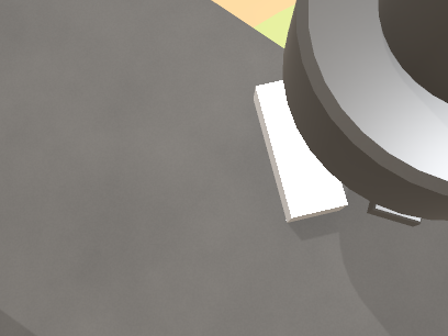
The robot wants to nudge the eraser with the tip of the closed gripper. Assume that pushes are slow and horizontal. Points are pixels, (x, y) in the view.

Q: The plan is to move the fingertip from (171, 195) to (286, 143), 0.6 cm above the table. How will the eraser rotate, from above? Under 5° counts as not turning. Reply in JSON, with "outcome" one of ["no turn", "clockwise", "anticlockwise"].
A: {"outcome": "clockwise"}
